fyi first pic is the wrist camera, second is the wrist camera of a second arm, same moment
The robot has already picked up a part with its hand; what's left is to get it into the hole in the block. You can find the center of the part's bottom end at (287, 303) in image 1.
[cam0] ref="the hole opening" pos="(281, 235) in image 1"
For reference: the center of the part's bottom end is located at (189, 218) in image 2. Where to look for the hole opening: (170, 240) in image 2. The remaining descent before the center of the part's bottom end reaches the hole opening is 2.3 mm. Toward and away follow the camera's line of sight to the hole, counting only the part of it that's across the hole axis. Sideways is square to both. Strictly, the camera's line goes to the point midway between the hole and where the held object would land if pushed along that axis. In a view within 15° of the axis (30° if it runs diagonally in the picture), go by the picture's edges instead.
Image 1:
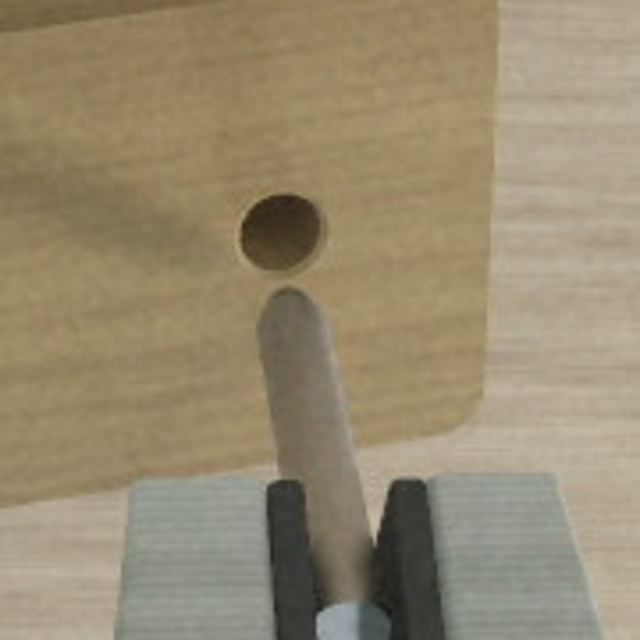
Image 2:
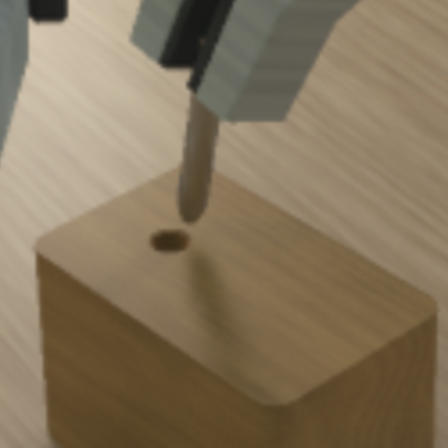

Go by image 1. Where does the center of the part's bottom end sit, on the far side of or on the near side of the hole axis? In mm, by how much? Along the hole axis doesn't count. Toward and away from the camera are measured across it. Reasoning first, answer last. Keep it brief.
Image 1: tip at (287, 303), hole at (281, 235)
Image 2: tip at (189, 218), hole at (170, 240)
Let g be the gap along the axis, d the offset away from image 1's camera, and s the offset to the right in image 1
s ≈ -1.6 mm
In image 1 it looks 4.0 mm out along the axis: 0.49 g + 0.87 d + 0.01 s = 4.0
In image 2 it looks 3.1 mm out along the axis: 0.82 g + 0.5 d + 0.28 s = 3.1
Solving: g = 2.3 mm, d = 3.3 mm
Final answer: far side, 3.3 mm
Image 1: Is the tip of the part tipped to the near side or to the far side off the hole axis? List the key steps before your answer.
If it were straight, the part would be seen about 31° from end-on
It's seen about 34° from end-on
Its tail end leans 34 - 31 = 3° to the far side, so its tip points to the near side
Final answer: near side
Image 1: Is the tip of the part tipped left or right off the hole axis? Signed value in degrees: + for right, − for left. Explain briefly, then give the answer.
Tip at (287, 303)
30 mm back along its center line: (346, 617)
If it were straight, that would be at (414, 574)
The difference has a component of 80.7 px left
At about 18.88 px/mm, that's 80.7 / 18.88 = 4.3 mm
Its tail end leans asin(4.3 / 30) = 8° that way, so its tip points right
Final answer: 8
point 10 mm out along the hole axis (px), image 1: (318, 310)
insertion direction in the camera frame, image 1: [-0.17, -0.64, 0.75]
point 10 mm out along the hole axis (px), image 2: (167, 182)
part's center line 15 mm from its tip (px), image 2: (201, 132)
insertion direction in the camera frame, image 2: [0.04, 0.90, 0.43]
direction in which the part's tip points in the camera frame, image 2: [-0.10, 0.88, 0.46]
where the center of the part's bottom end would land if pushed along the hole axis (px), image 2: (190, 231)
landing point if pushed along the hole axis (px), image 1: (279, 287)
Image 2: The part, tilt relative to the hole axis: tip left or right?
left
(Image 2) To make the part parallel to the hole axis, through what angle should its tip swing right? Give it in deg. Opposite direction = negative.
8
